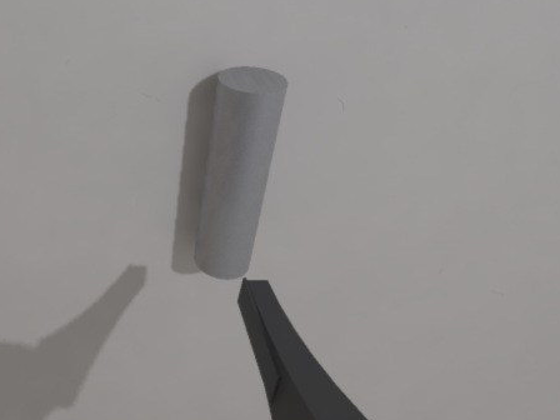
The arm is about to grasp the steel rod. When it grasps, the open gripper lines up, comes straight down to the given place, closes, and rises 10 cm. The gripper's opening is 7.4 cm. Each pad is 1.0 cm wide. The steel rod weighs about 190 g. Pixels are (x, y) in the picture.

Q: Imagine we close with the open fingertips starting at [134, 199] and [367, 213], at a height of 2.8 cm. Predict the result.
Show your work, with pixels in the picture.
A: Way in: clear.
Between the pads: nothing. They close 0.7 cm short of it.
Answer: The fingers miss it, and close on air.
